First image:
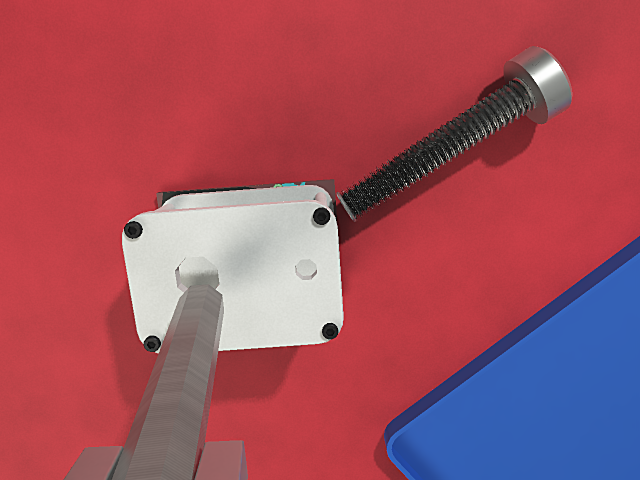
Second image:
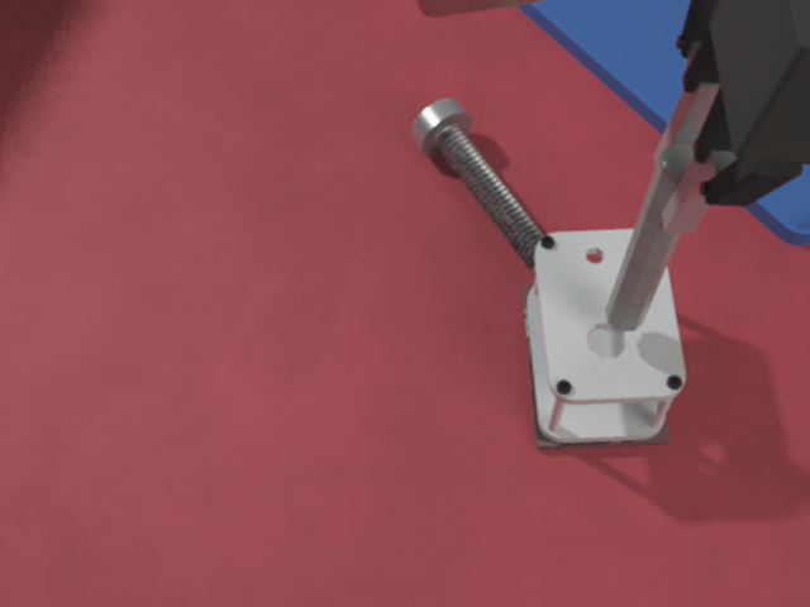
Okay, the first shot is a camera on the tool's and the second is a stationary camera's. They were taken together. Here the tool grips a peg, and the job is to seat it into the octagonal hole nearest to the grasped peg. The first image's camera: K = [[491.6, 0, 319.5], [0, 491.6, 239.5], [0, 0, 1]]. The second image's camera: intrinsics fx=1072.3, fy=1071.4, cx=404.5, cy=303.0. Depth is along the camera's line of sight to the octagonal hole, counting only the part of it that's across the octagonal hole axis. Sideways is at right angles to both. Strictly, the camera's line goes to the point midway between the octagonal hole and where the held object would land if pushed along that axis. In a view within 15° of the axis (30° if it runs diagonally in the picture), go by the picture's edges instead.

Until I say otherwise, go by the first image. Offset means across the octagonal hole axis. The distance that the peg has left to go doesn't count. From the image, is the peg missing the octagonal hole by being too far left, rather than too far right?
No

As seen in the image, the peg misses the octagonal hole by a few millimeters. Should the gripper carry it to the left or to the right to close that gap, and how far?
To the left, 4.4 mm

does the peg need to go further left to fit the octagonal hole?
yes

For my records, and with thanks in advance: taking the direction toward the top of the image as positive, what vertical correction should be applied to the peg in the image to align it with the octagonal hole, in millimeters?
+5.4 mm

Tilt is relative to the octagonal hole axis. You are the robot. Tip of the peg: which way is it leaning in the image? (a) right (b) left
b

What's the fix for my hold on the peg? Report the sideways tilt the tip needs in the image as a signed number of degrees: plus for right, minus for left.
7°

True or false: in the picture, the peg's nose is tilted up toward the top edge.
True
